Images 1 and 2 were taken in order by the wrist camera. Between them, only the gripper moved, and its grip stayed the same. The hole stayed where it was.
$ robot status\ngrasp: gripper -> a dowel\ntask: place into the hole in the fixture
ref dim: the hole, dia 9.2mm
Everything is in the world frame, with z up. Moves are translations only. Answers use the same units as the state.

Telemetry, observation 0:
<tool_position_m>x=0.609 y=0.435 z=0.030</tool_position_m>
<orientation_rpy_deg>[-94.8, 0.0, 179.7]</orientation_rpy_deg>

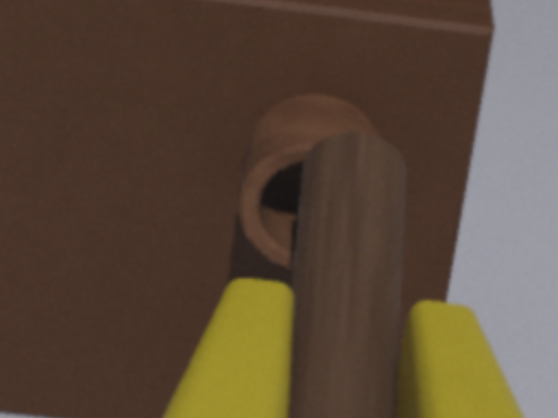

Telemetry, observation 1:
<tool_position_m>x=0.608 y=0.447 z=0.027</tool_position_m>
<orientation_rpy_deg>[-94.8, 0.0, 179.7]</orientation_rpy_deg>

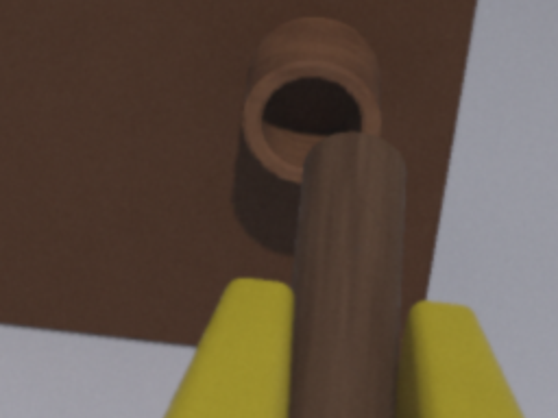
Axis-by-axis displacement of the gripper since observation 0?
x=-0.001 y=0.012 z=-0.003

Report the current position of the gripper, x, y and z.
x=0.608 y=0.447 z=0.027
